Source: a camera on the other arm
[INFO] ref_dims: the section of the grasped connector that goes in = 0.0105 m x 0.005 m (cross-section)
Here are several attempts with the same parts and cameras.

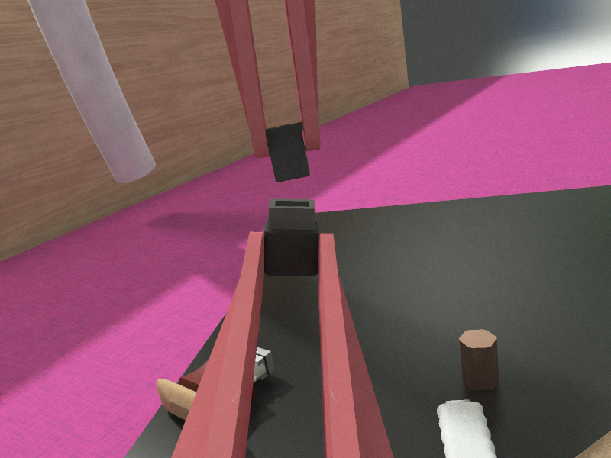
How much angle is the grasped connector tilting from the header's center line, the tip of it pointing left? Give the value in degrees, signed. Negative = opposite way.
-13
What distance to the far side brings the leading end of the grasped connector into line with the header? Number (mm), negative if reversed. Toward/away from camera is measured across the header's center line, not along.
+10.2
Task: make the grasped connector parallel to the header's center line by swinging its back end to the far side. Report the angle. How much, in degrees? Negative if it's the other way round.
-5

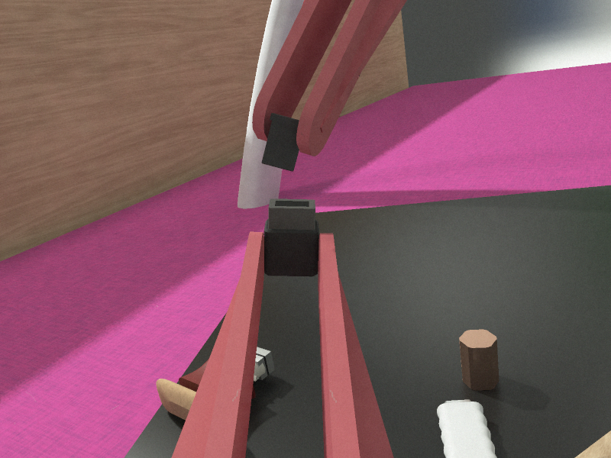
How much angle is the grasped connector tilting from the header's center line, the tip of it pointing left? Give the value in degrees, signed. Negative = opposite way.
+14
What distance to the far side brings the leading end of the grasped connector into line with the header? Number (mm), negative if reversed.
+1.0
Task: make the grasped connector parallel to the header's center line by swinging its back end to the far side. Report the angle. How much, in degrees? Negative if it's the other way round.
-6

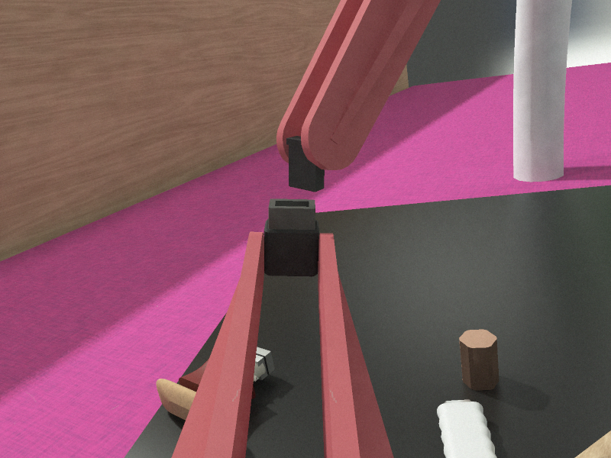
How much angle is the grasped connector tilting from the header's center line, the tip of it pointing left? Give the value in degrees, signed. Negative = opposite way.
-1
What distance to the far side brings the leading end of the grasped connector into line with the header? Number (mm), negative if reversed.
+2.0
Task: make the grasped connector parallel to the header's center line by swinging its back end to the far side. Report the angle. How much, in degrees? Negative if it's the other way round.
0

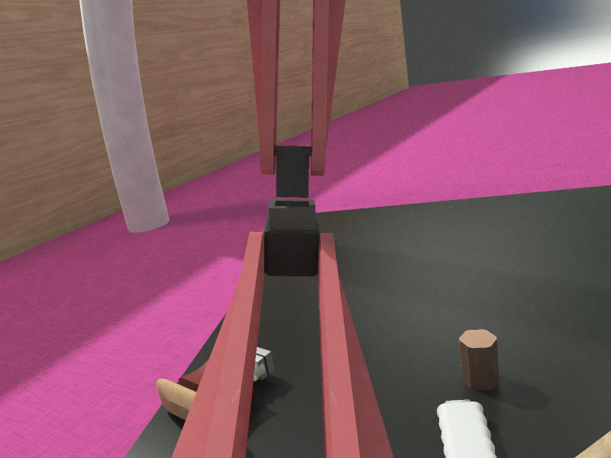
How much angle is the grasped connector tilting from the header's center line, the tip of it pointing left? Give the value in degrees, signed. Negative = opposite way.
0
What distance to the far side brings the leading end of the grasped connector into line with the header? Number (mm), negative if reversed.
0.0
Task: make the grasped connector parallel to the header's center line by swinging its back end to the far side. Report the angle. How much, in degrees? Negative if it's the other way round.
0

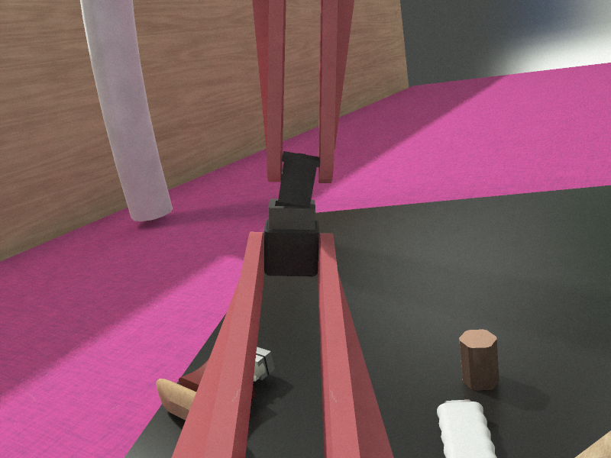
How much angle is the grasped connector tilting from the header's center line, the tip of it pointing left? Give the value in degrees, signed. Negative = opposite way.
+8
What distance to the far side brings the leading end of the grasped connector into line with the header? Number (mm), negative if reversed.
+1.6
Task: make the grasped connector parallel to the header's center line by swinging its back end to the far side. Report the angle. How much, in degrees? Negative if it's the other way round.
+1
